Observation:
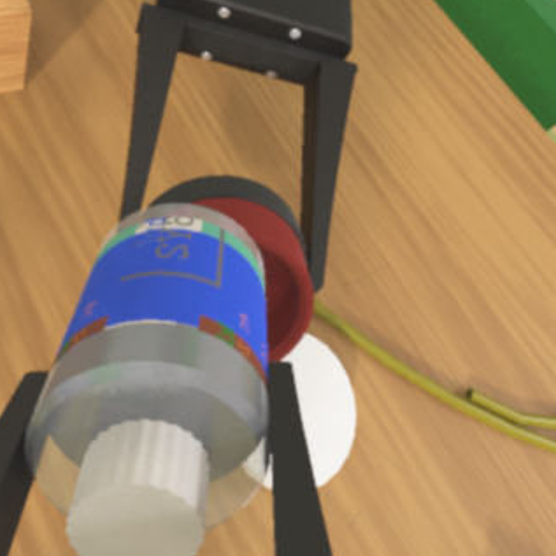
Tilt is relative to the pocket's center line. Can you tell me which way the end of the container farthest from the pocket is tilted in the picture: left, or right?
Left
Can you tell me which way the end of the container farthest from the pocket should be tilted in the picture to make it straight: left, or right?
Right
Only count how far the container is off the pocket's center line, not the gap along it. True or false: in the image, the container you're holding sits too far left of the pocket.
True
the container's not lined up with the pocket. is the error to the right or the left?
to the left
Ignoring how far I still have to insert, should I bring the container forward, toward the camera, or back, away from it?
I should bring it back.
